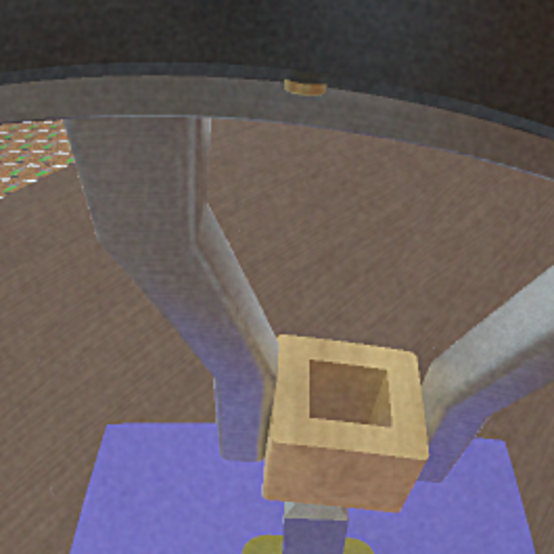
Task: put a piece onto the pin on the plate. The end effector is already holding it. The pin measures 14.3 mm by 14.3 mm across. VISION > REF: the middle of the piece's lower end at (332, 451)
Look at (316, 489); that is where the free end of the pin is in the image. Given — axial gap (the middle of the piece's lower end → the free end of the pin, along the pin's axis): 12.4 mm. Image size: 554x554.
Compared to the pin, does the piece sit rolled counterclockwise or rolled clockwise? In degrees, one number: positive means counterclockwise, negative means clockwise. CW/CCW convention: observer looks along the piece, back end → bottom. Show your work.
Across its bottom, its midline runs from (265, 444) to (397, 459)
Matched to the pin, that would run from (265, 444) to (397, 459)
So it's rolled about 0°
Answer: 0
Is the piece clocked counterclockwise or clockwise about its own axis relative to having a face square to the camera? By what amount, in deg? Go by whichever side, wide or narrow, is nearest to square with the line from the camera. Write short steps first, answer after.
Across its bottom, its midline runs from (265, 444) to (397, 459)
Square to the camera, that would run from (267, 432) to (396, 471)
So it's rolled about 14° counterclockwise
Answer: counterclockwise, 14 degrees
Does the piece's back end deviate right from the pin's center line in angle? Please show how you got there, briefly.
Bottom at (332, 451)
10 mm back along its center line: (341, 421)
If it were straight, that would be at (336, 414)
The difference has a component of 5.6 px right
At about 5.06 px/mm, that's 5.6 / 5.06 = 1.1 mm
Its back end leans asin(1.1 / 10) = 6° that way, so its bottom points left
Answer: yes
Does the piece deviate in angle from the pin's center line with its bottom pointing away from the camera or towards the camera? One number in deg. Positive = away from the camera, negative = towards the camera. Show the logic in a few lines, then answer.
If it were straight, the piece would be seen about 47° from end-on
It's seen about 39° from end-on
Its back end leans 47 - 39 = 8° towards the camera, so its bottom points away from the camera
Answer: 8
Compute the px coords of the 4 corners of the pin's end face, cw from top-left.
(294, 472), (338, 474), (340, 507), (293, 505)
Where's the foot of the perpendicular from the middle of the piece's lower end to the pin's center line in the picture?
(320, 449)
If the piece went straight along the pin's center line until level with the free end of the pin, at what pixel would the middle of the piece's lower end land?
(327, 491)
